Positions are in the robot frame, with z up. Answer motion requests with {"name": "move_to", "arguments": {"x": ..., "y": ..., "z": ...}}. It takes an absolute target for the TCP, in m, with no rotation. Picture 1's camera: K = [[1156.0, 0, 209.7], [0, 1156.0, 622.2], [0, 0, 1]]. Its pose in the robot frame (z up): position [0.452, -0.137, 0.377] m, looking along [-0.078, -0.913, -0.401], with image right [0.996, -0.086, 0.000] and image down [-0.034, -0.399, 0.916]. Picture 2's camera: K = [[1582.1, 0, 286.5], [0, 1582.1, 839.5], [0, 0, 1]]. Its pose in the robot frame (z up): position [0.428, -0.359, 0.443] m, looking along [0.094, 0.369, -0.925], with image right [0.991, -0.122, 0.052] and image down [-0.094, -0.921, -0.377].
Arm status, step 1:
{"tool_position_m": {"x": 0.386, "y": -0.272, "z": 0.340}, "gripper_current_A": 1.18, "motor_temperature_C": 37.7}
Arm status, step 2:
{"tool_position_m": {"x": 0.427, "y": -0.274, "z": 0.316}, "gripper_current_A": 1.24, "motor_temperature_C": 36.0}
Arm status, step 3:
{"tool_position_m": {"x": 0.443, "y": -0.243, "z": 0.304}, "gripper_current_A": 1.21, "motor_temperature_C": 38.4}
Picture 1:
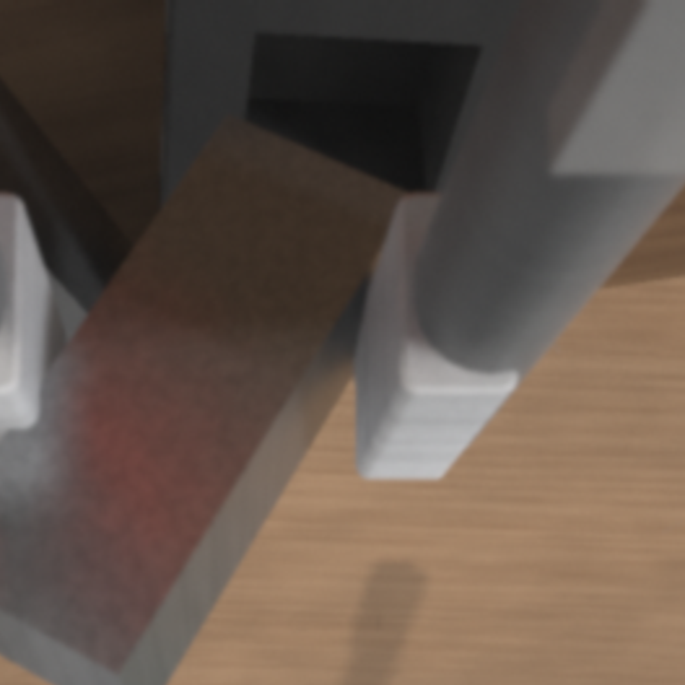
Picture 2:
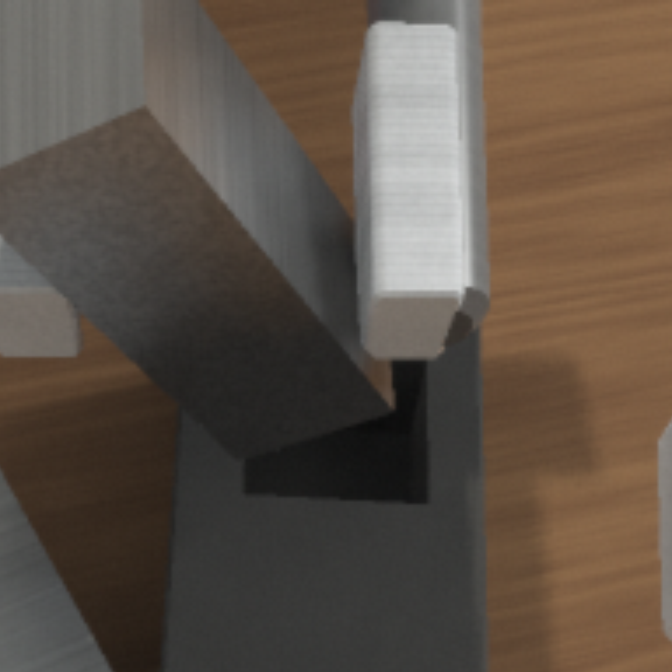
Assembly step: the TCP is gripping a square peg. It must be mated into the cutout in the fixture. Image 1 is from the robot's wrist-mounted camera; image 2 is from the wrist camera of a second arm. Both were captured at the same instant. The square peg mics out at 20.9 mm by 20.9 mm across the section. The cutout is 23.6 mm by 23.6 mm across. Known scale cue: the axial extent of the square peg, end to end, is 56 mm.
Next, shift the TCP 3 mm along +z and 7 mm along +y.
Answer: {"name": "move_to", "arguments": {"x": 0.443, "y": -0.236, "z": 0.307}}
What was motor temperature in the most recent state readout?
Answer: 38.4 C
